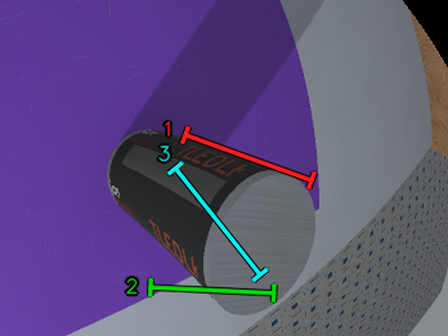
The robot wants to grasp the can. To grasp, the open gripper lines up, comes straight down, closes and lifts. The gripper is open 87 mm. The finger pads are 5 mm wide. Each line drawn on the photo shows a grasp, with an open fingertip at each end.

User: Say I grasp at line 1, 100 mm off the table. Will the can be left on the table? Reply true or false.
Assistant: true
